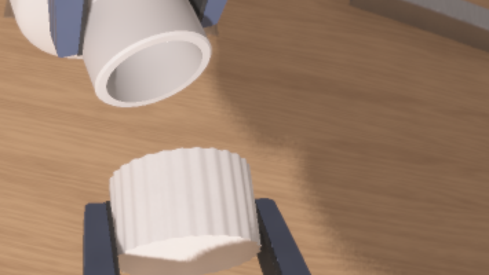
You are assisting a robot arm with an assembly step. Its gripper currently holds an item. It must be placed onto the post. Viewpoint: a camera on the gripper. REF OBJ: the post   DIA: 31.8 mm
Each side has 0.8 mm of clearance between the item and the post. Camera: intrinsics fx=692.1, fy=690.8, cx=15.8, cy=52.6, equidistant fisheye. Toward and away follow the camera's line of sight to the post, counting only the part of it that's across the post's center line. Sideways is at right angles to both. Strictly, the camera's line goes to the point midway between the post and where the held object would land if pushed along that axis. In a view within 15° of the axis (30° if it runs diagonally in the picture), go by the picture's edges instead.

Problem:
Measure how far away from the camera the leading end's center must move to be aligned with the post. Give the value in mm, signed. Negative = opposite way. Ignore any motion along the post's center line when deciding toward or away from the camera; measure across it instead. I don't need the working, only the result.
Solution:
-18
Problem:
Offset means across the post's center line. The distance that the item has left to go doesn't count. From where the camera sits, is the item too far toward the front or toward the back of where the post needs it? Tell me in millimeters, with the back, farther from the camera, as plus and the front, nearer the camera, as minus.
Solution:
+18 mm
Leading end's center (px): [179, 178]
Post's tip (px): [155, 73]
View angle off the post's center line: 61 degrees
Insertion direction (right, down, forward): [-0.24, -0.79, 0.57]
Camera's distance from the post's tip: 17.6 cm
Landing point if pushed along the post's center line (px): [151, 108]
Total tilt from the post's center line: 15 degrees
